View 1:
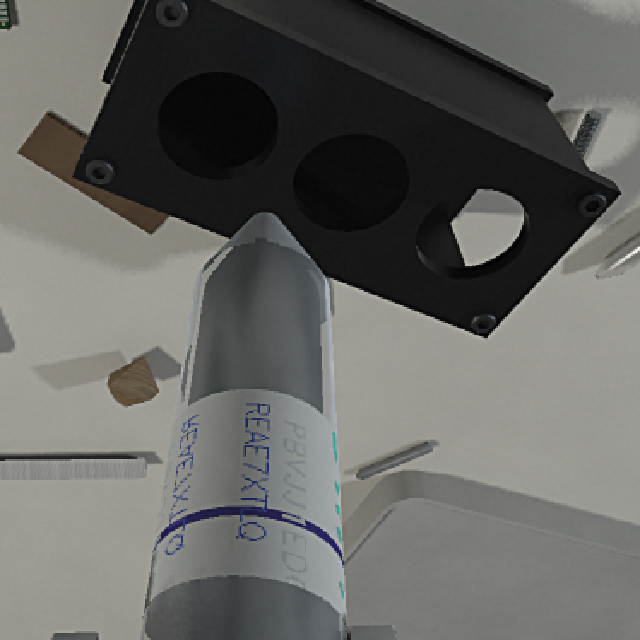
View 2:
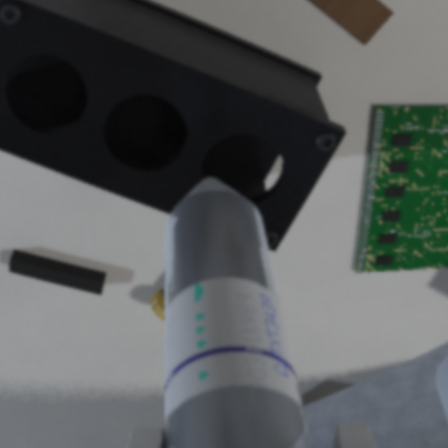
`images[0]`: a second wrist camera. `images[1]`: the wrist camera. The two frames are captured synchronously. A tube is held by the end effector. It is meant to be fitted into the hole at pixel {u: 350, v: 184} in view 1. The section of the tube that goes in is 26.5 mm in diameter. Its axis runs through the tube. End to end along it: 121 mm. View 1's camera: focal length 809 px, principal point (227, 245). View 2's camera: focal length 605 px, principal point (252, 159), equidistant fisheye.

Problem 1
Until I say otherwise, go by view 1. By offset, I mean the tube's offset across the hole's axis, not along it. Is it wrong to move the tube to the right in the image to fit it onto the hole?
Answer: No

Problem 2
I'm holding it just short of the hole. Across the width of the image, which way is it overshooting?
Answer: To the left.

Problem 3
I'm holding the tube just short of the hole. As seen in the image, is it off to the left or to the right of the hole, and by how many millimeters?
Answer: To the left, 20.8 mm

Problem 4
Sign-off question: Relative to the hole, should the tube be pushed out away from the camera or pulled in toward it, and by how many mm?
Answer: Out away from the camera, 9.8 mm

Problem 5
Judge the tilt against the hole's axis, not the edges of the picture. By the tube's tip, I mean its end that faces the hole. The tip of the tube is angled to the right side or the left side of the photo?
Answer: It is angled to the right side.

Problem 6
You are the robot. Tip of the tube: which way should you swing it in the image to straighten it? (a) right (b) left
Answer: b
